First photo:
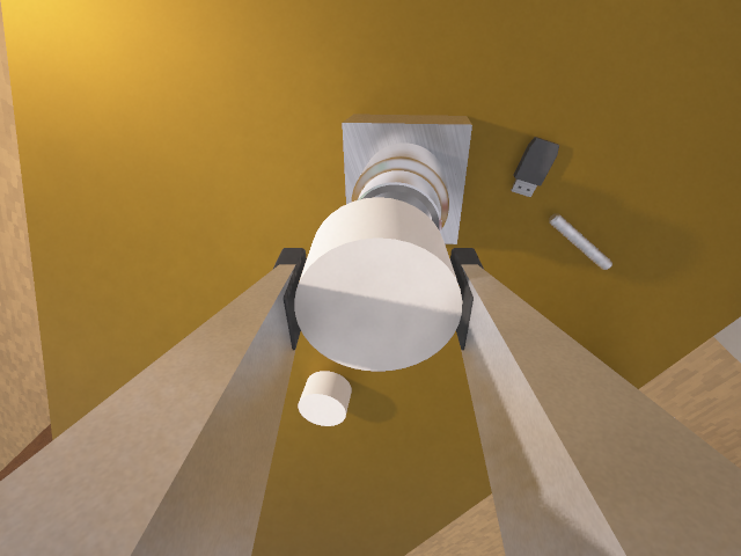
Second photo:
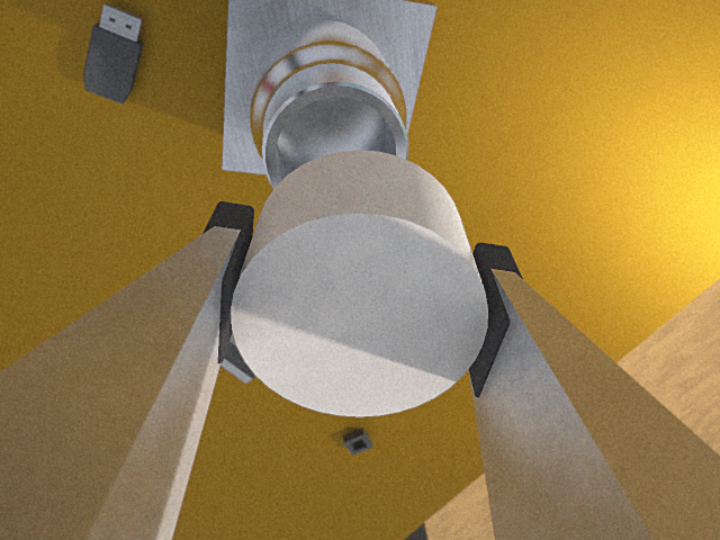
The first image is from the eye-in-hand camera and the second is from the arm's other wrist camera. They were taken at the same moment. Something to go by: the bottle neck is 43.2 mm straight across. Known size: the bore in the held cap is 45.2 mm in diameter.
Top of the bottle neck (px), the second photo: (336, 157)
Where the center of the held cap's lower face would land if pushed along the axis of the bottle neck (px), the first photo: (389, 218)
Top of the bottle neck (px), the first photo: (395, 228)
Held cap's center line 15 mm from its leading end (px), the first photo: (378, 284)
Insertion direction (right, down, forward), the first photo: [0.12, -0.52, 0.84]
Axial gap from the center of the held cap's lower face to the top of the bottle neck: 42 mm
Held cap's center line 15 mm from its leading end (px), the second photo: (359, 283)
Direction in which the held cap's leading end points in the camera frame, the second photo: [0.00, -0.54, 0.84]
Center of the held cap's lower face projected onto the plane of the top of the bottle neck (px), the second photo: (343, 173)
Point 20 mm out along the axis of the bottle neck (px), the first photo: (391, 247)
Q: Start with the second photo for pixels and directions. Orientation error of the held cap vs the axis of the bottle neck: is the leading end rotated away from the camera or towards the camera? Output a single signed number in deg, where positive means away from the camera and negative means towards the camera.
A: 3
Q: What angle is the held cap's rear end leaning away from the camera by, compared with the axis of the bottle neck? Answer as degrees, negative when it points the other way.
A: -3
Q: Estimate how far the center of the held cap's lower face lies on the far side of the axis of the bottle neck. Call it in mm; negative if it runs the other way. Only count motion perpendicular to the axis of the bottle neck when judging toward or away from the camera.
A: 6
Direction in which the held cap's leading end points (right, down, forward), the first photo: [0.00, -0.54, 0.84]
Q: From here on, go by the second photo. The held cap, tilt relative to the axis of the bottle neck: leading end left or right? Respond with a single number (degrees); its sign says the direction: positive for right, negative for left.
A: 6
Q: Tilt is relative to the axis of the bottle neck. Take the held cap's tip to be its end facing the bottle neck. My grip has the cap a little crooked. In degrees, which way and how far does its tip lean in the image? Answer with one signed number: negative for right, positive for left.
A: -6°
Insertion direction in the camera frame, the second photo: [-0.12, -0.57, 0.81]
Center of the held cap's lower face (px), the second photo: (359, 248)
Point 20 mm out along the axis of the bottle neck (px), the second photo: (343, 187)
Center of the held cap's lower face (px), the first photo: (378, 261)
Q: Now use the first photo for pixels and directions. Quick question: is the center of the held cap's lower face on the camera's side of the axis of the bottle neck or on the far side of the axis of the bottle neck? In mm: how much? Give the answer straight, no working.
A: 4 mm to the camera's side
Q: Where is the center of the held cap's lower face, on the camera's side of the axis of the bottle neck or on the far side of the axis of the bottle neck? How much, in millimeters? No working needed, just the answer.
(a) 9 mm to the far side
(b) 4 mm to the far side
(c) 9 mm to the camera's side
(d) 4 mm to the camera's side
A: d
